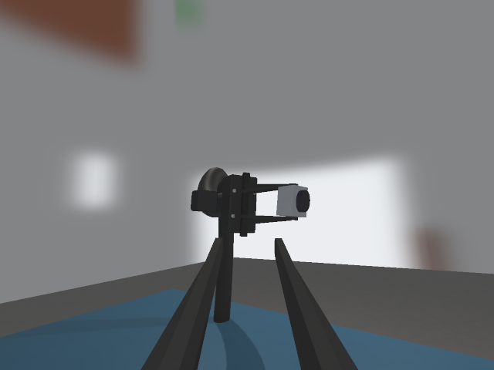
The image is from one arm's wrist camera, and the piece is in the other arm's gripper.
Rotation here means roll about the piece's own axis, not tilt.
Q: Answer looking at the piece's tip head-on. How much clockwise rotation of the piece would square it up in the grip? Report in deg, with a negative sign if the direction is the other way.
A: -3
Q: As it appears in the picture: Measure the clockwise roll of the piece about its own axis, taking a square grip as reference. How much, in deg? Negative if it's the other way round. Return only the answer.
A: 3
